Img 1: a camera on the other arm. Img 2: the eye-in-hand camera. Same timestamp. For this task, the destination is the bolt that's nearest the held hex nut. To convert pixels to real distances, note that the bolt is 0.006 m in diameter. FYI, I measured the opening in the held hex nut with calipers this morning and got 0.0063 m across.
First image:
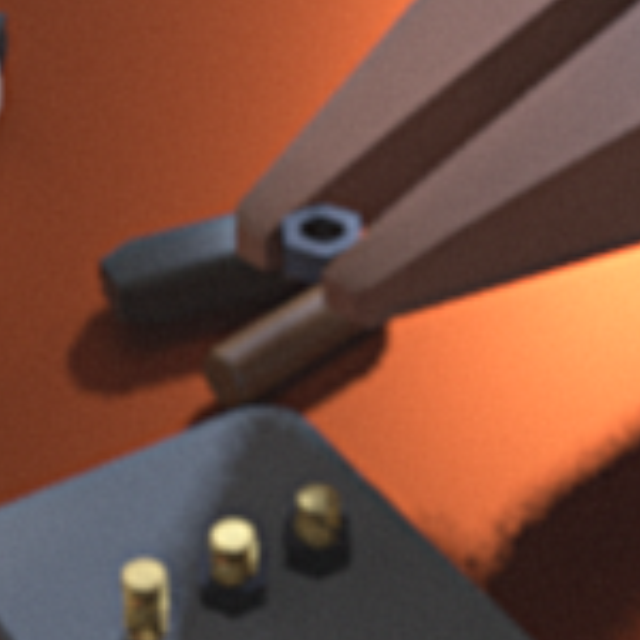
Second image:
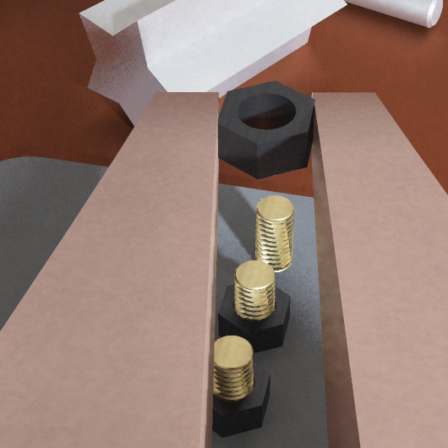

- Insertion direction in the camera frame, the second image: [-0.02, 0.79, 0.61]
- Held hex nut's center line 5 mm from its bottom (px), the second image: (266, 111)
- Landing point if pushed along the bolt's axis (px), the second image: (263, 366)
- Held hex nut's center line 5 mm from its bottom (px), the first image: (322, 230)
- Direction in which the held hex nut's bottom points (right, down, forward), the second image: [0.00, 0.78, 0.62]
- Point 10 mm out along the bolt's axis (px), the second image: (230, 299)
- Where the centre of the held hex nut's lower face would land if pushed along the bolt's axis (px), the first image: (310, 474)
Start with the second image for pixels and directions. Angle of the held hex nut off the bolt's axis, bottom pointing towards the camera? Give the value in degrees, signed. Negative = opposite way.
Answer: -1
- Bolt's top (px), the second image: (231, 351)
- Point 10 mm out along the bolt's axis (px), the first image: (321, 443)
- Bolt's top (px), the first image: (319, 497)
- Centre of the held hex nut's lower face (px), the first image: (319, 262)
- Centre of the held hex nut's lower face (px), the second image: (267, 148)
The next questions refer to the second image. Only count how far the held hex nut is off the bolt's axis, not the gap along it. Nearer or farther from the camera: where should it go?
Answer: farther
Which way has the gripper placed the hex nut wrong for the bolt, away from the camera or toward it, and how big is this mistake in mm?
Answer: Toward the camera, 3 mm.
